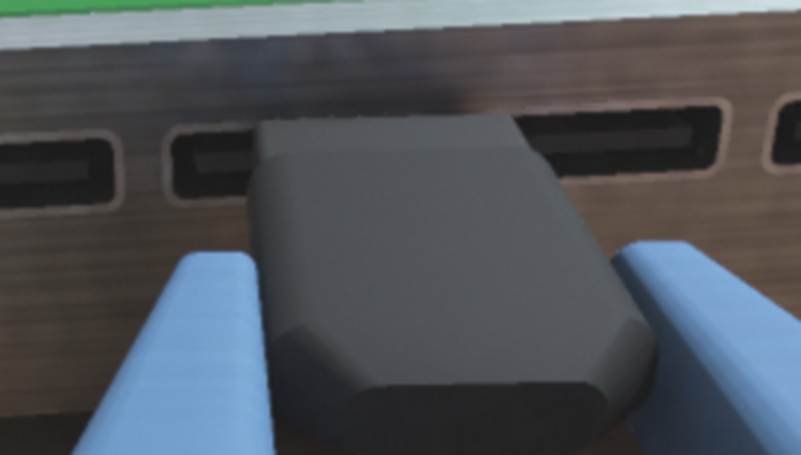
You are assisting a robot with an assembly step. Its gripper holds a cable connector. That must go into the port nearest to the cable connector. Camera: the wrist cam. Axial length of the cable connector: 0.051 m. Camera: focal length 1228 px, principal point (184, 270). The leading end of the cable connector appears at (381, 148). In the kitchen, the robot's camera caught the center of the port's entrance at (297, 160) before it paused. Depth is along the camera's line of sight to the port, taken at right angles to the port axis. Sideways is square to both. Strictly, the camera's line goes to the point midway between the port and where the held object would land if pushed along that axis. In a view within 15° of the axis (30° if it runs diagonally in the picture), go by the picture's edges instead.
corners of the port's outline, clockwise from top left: (170, 133), (423, 120), (419, 186), (172, 200)
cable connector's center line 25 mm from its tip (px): (418, 256)
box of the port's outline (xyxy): [170, 120, 423, 200]
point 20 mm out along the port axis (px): (328, 228)
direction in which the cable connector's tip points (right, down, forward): [0.00, -0.49, 0.87]
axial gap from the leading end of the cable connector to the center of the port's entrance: 5 mm
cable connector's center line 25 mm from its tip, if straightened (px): (440, 238)
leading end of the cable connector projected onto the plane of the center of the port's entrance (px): (372, 134)
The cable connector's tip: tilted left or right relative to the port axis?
right
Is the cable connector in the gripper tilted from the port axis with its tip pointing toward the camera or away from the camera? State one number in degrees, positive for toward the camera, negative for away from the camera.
+1.5
